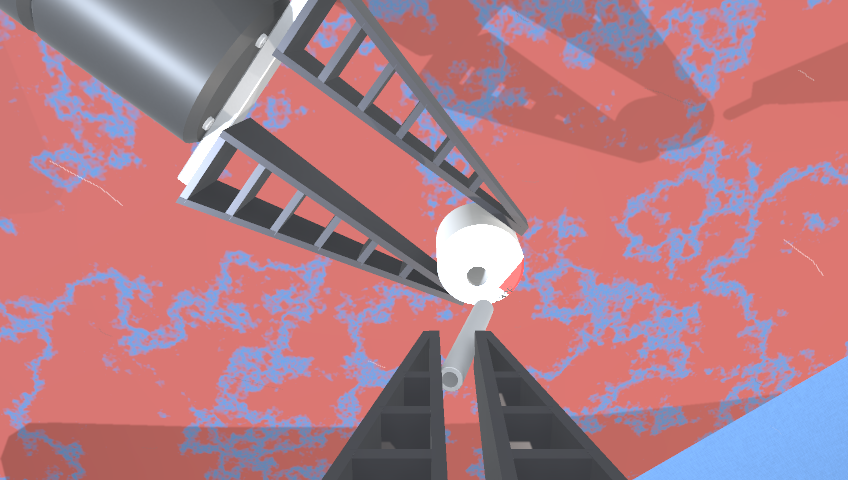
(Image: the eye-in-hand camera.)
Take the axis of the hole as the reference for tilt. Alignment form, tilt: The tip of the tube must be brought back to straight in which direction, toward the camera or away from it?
The tip must be brought back 11.2° toward the camera.
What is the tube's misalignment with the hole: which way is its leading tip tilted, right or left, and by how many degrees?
Right, 10.8 degrees
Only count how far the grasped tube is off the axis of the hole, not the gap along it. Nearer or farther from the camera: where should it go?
farther
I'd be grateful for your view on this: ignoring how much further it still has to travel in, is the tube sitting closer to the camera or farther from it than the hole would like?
closer
